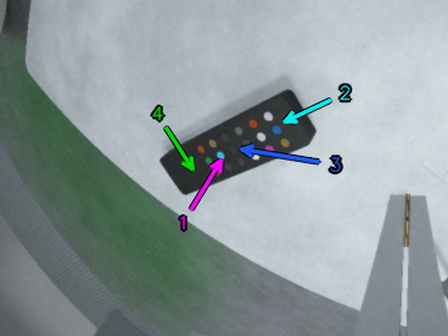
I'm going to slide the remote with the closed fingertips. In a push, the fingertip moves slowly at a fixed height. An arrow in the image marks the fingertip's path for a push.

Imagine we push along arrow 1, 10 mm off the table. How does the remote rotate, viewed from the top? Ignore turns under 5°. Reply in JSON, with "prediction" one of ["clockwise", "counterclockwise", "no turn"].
{"prediction": "clockwise"}
